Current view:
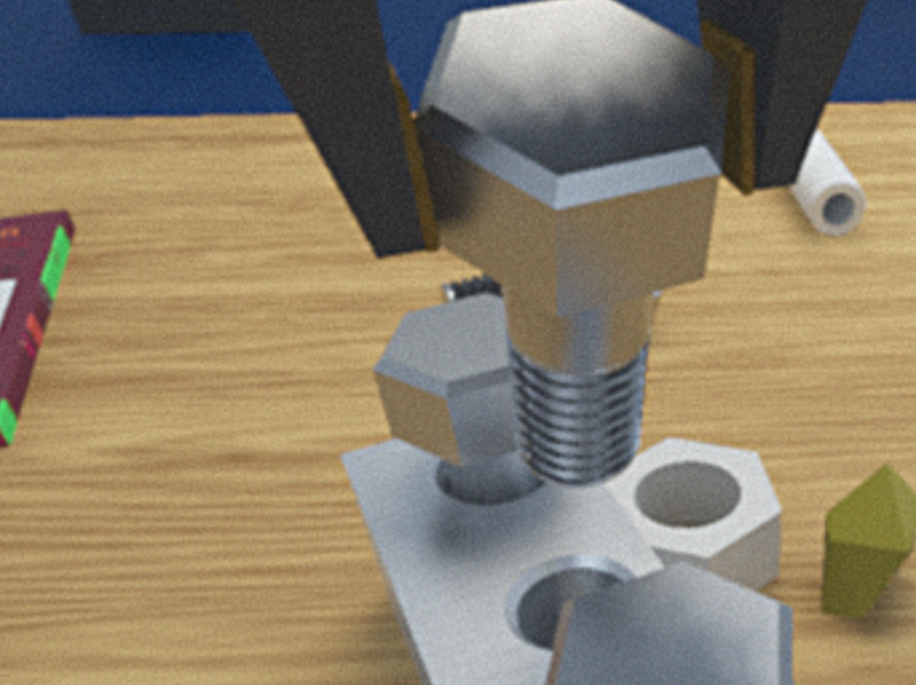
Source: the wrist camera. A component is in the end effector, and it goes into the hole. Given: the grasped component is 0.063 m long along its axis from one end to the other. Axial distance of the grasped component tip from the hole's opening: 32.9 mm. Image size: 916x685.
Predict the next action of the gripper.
Tilt the component's back end 5° to the left and 18° away from the viewer, pivoting on its tip. Shift the component 4.5 mm to the left and 2.1 mm toward the viewer. Then slide it straight in.

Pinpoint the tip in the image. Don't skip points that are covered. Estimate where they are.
(577, 439)

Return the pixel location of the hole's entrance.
(574, 601)

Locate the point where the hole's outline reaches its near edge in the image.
(580, 644)

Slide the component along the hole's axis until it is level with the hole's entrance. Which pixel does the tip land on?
(598, 588)

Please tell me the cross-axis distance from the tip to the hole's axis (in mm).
5.0 mm
